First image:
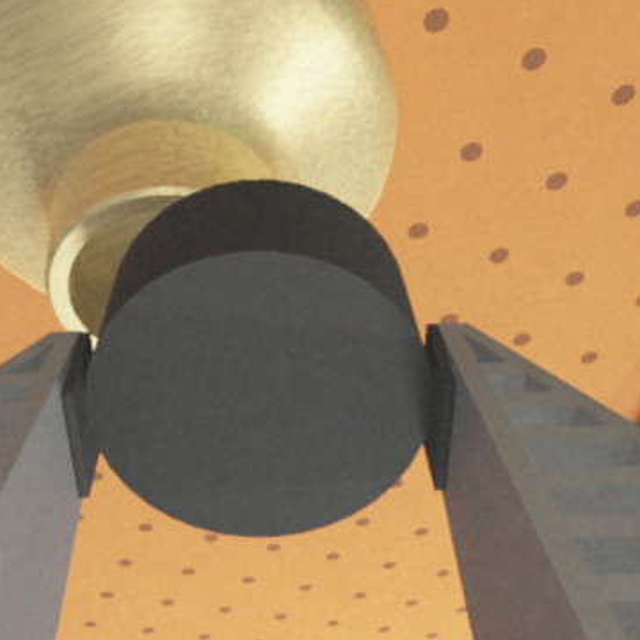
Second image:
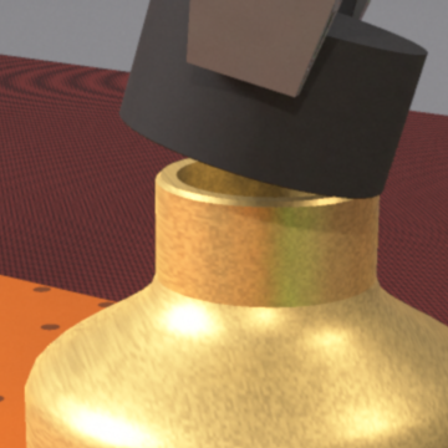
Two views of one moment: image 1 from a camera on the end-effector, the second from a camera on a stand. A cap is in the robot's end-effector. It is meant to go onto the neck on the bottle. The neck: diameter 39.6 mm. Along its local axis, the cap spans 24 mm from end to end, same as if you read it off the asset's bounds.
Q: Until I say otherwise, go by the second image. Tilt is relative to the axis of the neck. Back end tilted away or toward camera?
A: away

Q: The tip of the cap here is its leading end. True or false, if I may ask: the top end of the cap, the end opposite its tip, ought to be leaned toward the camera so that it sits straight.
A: True

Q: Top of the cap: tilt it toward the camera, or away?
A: Toward

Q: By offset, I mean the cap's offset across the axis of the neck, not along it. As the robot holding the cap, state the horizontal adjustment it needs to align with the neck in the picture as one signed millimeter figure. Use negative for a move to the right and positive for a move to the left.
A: -2.8 mm

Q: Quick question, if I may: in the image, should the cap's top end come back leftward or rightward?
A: It should come back 16° leftward.

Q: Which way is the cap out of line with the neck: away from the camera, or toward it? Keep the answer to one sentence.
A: It is out of line toward the camera.

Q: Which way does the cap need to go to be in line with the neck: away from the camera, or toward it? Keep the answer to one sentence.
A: It needs to go away from the camera.

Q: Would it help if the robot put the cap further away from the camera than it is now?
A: Yes
